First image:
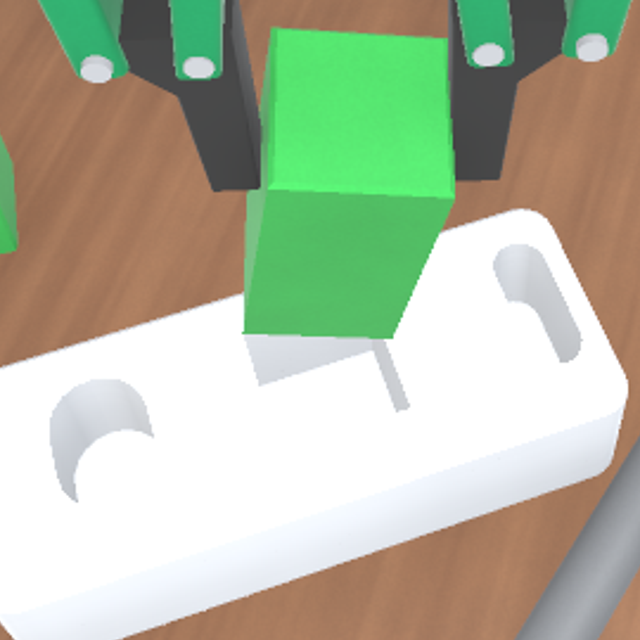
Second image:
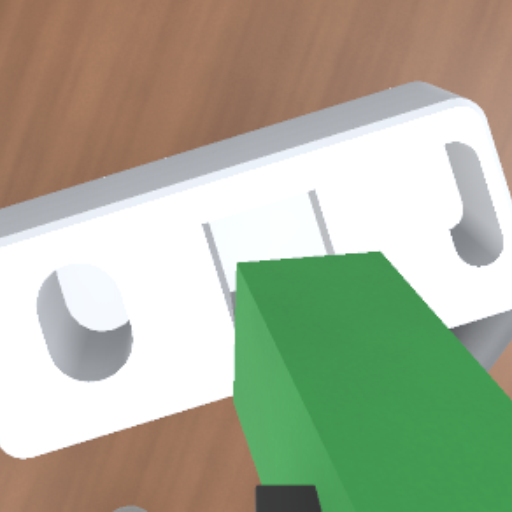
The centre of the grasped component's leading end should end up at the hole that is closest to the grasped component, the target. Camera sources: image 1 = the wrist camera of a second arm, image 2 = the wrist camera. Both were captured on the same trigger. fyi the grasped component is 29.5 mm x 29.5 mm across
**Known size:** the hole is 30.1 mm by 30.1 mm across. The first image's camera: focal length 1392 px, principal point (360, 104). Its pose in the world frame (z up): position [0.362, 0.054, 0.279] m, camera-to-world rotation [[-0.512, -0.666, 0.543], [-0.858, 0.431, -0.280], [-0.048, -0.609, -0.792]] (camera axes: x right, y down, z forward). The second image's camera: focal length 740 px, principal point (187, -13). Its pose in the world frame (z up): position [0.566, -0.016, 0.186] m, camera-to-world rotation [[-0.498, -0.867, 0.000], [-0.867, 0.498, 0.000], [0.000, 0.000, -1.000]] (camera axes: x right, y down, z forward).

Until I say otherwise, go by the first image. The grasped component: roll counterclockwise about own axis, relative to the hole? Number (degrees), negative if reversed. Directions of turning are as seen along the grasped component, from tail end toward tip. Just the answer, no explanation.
-17
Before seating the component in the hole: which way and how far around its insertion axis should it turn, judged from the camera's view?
counterclockwise 17°
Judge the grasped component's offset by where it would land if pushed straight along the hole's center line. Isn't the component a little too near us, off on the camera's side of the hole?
No
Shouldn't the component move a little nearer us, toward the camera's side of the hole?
Yes
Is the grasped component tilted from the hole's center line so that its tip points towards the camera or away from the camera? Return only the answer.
away
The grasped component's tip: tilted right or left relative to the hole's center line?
left
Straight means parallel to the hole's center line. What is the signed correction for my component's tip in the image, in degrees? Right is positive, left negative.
9°
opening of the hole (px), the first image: (325, 369)
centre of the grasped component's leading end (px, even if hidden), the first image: (317, 268)
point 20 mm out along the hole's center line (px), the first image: (318, 326)
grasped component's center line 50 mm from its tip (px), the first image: (348, 154)
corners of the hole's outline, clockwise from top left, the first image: (242, 333), (367, 294), (411, 408), (278, 451)
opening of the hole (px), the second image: (275, 263)
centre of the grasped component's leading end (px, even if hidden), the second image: (305, 323)
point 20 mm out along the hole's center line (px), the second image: (286, 296)
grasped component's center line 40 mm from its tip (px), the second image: (396, 482)
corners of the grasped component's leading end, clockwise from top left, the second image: (239, 264), (374, 253), (367, 379), (236, 393)
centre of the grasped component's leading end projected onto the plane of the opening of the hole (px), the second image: (280, 252)
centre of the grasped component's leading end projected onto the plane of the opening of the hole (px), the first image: (330, 358)
